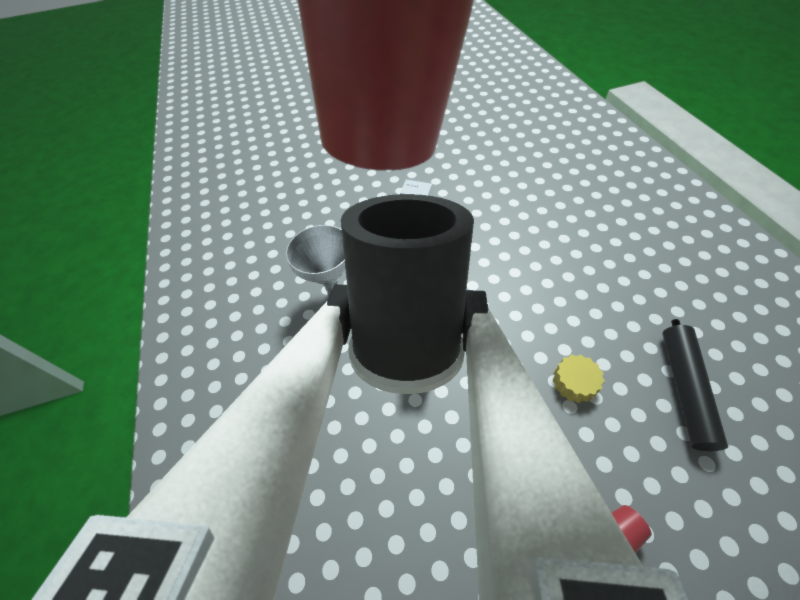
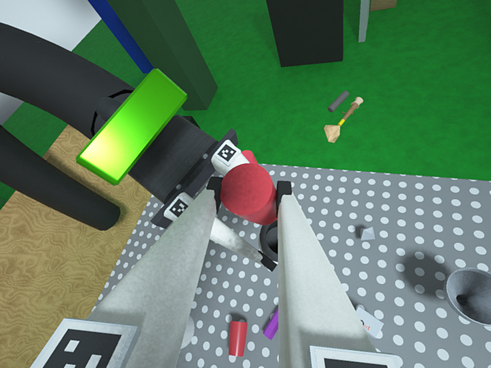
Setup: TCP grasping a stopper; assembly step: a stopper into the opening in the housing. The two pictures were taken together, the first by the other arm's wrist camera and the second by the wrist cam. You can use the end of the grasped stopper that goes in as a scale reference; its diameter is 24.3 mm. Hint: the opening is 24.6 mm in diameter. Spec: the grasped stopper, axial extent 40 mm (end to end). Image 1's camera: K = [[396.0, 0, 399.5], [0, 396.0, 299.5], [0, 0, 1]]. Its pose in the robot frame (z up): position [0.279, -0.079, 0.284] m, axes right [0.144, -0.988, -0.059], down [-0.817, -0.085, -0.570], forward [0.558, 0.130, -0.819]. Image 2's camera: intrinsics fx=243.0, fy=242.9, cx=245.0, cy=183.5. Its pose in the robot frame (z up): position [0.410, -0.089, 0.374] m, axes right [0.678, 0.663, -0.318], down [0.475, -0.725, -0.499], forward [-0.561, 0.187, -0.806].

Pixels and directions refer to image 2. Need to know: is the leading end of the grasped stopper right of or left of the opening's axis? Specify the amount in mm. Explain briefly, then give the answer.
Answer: Tip at (264, 208), opening at (283, 236)
Gap along the axis ≈ 22.9 mm
Pushed straight in, it lands at (263, 215)
Its miss has a component of 19.3 px left
Scale that way ≈ 1.45 px/mm
Offset = 19.3 / 1.45 = 13.3 mm
So: 13.3 mm left
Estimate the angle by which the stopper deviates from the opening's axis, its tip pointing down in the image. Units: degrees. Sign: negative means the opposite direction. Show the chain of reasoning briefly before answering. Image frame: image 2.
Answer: Tip at (264, 208)
30 mm back along its center line: (251, 194)
If it were straight, that would be at (265, 196)
The difference has a component of 2.6 px up in the image
At about 1.93 px/mm, that's 2.6 / 1.93 = 1.3 mm
Its rear end leans asin(1.3 / 30) = 2° that way, so its tip points down in the image
So: +2
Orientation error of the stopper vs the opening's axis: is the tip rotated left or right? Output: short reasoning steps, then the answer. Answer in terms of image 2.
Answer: Tip at (264, 208)
30 mm back along its center line: (251, 194)
If it were straight, that would be at (265, 196)
The difference has a component of 14.1 px left
At about 2.0 px/mm, that's 14.1 / 2.0 = 7.0 mm
Its rear end leans asin(7.0 / 30) = 13° that way, so its tip points right
So: Right
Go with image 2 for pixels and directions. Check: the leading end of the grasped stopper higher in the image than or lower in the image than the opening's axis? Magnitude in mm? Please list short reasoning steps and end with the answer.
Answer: Tip at (264, 208), opening at (283, 236)
Gap along the axis ≈ 22.9 mm
Pushed straight in, it lands at (263, 215)
Its miss has a component of 21.7 px up in the image
Scale that way ≈ 1.45 px/mm
Offset = 21.7 / 1.45 = 15.0 mm
So: 15.0 mm higher
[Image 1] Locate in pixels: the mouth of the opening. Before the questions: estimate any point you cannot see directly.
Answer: (407, 217)
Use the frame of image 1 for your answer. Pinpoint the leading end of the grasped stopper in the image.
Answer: (379, 140)
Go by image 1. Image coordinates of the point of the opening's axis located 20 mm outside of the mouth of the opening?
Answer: (407, 132)
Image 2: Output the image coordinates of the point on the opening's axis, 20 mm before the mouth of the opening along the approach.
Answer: (286, 233)
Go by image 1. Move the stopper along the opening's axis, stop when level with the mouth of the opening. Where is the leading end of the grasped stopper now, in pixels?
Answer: (382, 254)
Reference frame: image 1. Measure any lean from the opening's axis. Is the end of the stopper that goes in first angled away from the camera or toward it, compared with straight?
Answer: away
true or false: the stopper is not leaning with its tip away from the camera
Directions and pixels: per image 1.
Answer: false
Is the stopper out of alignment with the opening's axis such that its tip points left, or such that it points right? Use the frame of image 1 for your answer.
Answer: Left
